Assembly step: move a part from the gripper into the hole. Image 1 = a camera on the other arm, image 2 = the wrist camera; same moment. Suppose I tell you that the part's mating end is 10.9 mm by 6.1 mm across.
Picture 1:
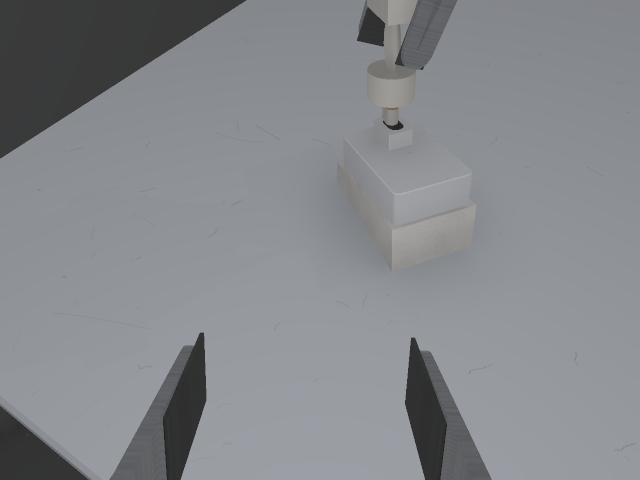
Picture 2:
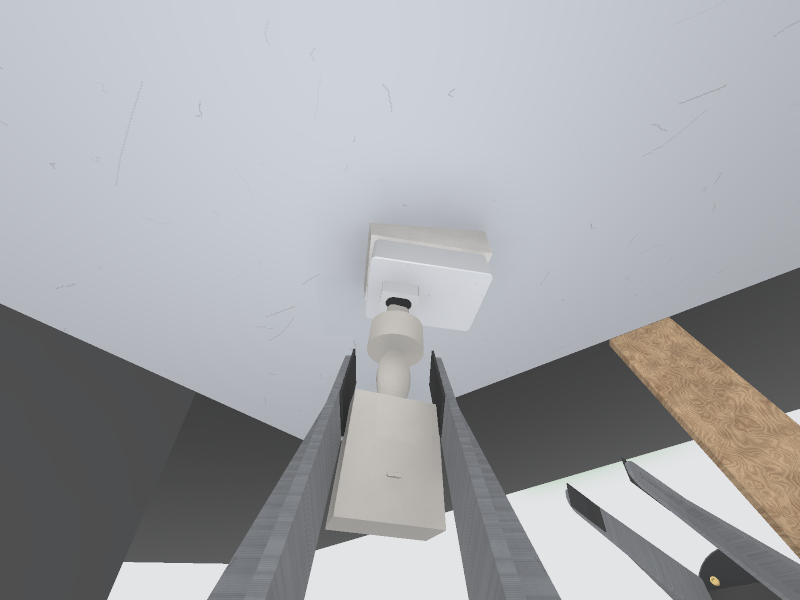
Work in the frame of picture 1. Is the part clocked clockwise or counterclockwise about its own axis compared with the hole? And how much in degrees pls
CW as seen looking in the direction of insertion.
8° clockwise

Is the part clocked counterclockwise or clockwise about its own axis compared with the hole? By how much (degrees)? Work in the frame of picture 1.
8° clockwise

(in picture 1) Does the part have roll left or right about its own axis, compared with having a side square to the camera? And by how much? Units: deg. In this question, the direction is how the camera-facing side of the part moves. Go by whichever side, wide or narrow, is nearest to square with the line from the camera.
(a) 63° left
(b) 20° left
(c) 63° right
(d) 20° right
d

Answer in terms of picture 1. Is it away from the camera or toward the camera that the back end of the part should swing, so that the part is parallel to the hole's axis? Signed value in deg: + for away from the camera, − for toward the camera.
0

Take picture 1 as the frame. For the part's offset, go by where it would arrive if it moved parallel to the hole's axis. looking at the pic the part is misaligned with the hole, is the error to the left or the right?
to the left

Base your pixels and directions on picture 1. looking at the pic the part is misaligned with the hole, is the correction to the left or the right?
to the right
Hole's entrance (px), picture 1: (393, 123)
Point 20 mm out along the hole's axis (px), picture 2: (396, 334)

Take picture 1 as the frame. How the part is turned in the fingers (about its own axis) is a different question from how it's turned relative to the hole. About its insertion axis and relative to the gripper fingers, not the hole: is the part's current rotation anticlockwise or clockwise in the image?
clockwise
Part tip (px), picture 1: (390, 120)
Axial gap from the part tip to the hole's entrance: 2.3 mm
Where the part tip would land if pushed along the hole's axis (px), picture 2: (398, 306)
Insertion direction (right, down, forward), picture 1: [0.05, 0.76, 0.65]
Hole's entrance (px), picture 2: (398, 304)
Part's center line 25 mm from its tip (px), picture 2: (395, 350)
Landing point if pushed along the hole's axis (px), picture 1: (389, 124)
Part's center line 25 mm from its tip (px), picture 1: (391, 70)
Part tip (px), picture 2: (398, 309)

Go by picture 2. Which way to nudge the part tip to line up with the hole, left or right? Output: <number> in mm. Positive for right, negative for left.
0.1
